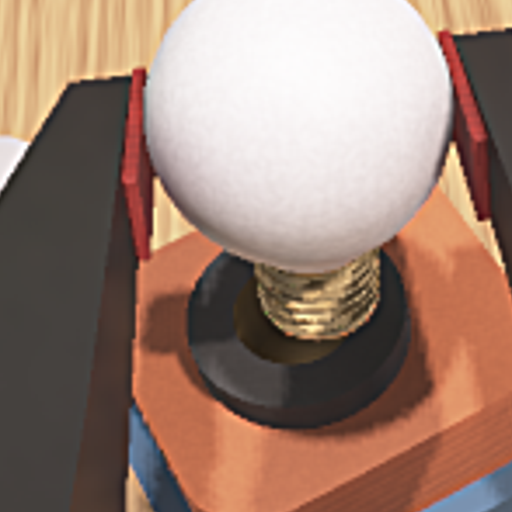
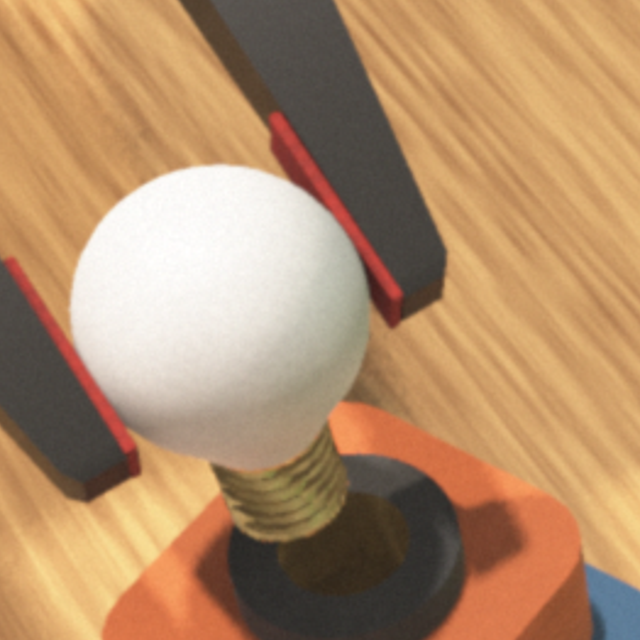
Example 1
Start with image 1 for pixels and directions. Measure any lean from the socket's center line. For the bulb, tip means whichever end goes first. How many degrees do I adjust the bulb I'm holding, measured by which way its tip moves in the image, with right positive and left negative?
4.1°
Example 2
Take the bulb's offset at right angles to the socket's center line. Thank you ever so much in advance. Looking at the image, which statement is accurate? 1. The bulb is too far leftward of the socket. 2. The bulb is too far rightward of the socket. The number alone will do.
2
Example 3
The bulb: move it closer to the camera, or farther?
Farther
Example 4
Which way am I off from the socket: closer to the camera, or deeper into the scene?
Closer to the camera.
